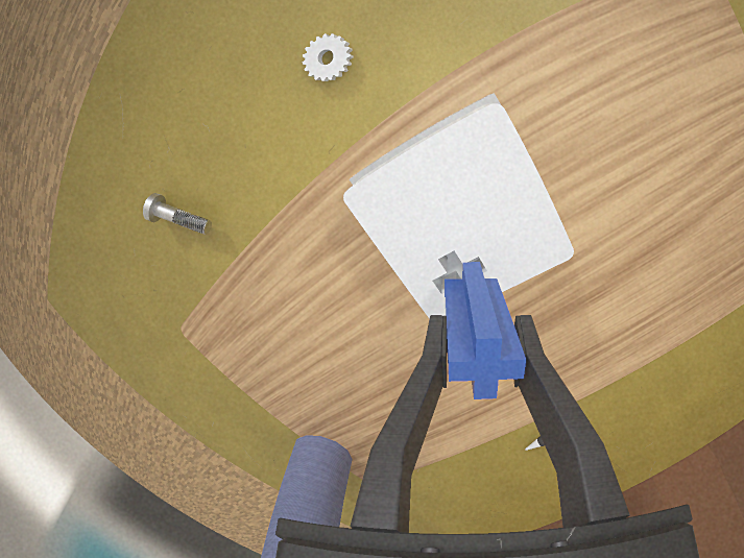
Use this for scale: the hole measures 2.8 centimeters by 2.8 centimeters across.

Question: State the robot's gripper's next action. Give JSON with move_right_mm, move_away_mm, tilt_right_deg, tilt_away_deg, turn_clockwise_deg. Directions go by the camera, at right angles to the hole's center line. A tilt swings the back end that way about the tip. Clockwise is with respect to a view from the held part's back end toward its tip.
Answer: {"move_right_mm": -5.4, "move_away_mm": -2.8, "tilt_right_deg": -3, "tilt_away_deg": 4, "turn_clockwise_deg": -30}

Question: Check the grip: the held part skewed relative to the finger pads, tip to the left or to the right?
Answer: left
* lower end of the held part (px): (470, 286)
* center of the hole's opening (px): (459, 275)
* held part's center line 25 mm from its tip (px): (475, 309)
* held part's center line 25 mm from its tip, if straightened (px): (472, 312)
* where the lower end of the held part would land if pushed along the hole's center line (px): (470, 279)
